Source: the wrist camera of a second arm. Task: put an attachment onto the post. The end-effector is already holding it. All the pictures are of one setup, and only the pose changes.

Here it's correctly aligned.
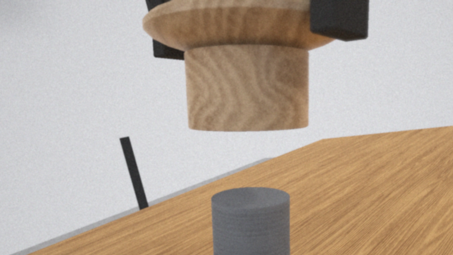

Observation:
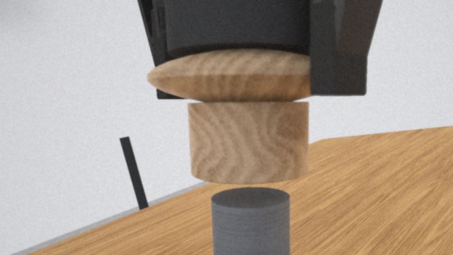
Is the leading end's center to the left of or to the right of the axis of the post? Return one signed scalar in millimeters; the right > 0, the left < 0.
0.1
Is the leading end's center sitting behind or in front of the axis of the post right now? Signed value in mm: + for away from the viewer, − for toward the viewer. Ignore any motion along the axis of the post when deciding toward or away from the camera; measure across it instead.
0.1
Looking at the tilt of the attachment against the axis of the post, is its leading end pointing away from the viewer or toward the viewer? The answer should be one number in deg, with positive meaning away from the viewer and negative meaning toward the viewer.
0
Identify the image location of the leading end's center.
[250, 170]
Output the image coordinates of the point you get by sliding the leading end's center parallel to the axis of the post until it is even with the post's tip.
[251, 196]

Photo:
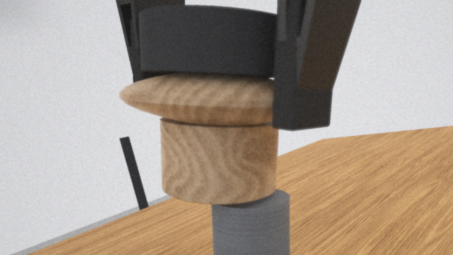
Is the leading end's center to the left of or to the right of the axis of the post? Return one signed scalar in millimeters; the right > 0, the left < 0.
-9.6
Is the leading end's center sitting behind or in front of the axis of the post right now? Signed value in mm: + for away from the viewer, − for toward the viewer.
4.0
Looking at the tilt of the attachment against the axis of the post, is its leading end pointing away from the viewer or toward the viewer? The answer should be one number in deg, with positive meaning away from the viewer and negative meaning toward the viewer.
3
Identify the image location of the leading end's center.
[220, 185]
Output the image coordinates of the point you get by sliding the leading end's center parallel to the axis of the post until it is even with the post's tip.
[220, 194]

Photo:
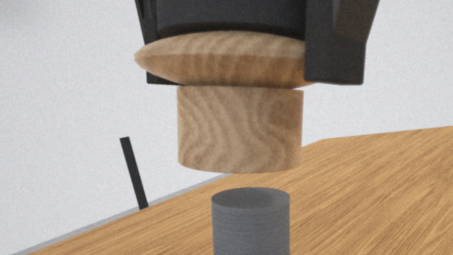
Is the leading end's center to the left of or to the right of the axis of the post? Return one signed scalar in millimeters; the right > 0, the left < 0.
-2.9
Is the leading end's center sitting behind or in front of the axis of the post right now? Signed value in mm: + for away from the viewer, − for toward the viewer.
-3.5
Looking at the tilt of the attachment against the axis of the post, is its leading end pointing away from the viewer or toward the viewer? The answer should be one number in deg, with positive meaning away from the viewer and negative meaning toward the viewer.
0
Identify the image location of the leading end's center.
[240, 161]
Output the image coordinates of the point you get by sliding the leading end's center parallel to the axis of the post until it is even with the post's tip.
[241, 199]

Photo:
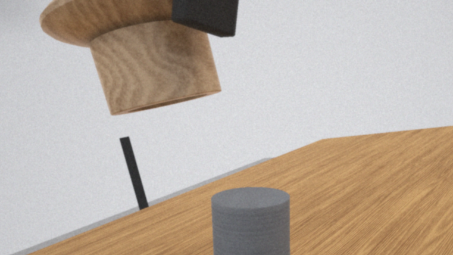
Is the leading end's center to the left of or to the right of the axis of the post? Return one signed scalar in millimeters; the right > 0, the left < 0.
-25.0
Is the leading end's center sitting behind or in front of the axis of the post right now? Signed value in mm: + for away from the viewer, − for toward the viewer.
15.4
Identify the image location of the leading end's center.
[168, 103]
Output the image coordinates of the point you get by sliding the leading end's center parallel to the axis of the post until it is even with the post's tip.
[174, 189]

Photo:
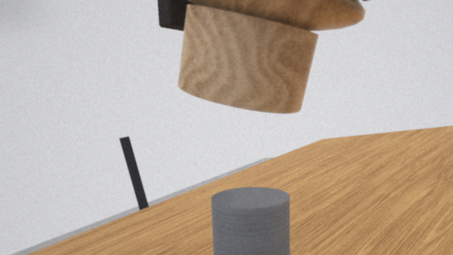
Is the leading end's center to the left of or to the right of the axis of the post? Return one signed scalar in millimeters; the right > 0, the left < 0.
-2.3
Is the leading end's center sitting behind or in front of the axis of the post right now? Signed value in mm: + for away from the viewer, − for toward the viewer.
-2.2
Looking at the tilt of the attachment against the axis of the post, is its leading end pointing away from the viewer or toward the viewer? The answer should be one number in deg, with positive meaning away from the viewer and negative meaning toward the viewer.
10
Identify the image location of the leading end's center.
[240, 96]
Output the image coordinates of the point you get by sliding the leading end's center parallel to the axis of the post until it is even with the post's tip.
[243, 198]

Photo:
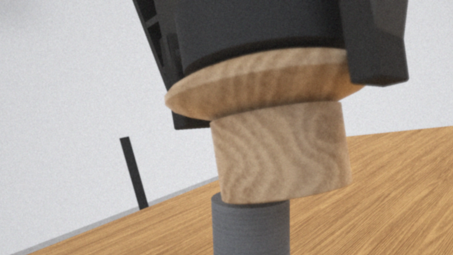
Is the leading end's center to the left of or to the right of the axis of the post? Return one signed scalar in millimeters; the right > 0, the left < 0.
10.8
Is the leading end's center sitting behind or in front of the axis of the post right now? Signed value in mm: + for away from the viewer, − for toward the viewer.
-12.5
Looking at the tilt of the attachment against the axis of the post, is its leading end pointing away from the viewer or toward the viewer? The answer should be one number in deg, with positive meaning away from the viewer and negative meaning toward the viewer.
-8
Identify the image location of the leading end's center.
[287, 189]
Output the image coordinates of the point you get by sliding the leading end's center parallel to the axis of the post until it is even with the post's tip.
[287, 207]

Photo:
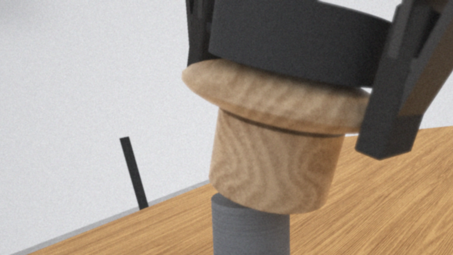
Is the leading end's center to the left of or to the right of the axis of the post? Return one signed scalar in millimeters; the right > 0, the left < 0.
5.6
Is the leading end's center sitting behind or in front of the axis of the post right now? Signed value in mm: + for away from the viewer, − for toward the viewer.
-4.2
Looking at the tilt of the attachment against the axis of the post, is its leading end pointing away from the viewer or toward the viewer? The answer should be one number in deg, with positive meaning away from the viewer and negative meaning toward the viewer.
11
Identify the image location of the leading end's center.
[268, 184]
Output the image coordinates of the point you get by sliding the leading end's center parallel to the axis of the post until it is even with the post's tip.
[268, 199]
